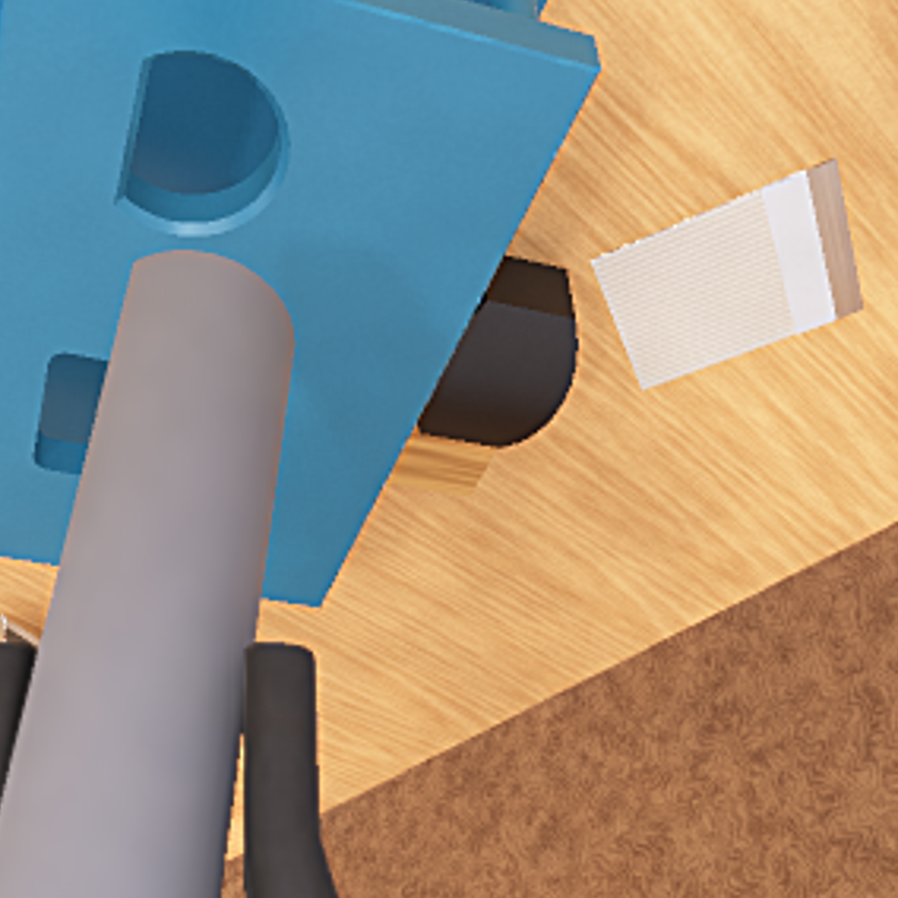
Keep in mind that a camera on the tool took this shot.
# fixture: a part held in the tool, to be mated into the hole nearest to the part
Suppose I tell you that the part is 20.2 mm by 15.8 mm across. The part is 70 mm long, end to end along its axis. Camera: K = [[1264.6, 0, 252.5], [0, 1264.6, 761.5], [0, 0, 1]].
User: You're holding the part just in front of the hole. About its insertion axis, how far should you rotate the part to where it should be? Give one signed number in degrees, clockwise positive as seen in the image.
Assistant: +14.8°
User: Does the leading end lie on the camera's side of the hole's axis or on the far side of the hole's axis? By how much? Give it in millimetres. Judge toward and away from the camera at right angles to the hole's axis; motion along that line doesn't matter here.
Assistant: far side, 1.2 mm
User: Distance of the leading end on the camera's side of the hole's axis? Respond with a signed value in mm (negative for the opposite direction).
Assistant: -1.2
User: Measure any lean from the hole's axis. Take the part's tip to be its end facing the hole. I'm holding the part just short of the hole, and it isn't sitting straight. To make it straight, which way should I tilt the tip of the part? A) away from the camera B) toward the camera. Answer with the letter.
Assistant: B
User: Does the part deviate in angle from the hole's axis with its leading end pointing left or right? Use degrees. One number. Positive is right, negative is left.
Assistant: 6.3
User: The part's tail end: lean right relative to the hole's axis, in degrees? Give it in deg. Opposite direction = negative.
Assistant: -6.3
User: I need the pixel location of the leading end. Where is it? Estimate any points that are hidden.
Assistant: (197, 330)
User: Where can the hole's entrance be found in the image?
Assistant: (189, 149)
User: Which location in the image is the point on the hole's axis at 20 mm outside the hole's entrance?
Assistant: (184, 272)
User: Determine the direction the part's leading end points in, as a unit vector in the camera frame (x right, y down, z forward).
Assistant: [0.11, -0.85, 0.52]
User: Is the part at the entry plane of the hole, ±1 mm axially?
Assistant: no
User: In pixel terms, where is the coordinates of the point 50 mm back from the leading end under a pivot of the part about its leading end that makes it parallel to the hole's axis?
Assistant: (184, 757)
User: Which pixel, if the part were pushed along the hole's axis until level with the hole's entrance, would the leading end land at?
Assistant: (202, 160)
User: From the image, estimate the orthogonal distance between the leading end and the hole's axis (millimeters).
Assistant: 1.9 mm
